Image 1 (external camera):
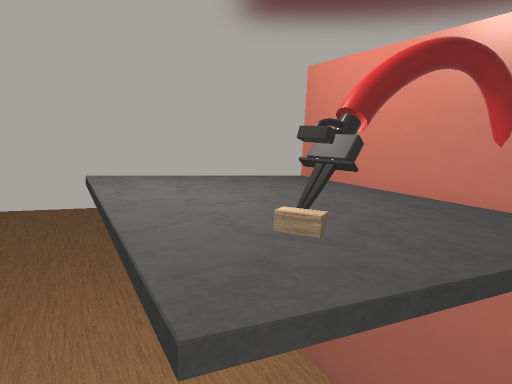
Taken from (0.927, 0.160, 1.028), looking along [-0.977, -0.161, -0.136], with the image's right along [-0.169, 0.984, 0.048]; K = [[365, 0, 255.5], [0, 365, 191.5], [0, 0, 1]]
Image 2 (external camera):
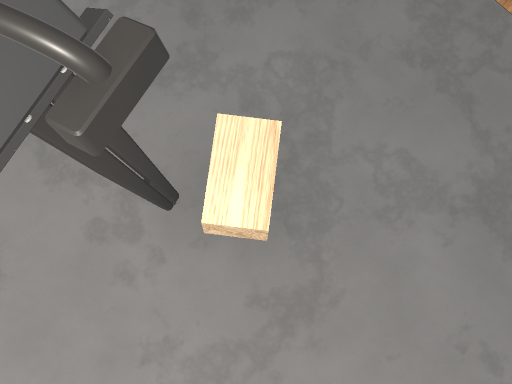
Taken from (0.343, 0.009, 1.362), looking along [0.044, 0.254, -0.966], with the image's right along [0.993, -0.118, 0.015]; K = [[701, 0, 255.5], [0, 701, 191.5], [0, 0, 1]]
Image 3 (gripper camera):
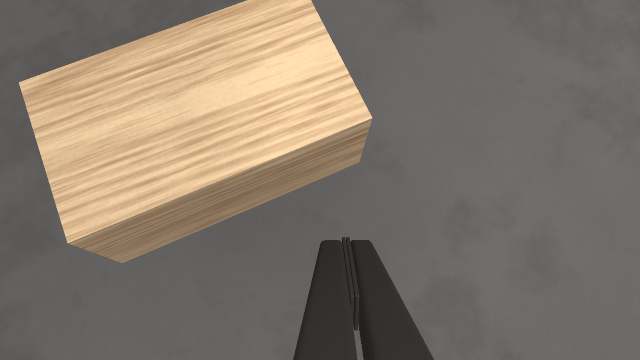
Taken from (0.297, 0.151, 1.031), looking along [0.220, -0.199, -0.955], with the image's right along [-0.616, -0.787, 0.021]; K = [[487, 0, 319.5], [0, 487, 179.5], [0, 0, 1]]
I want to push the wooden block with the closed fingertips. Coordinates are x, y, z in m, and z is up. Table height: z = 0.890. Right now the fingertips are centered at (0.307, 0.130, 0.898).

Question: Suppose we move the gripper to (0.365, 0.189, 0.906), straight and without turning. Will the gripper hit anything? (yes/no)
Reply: yes
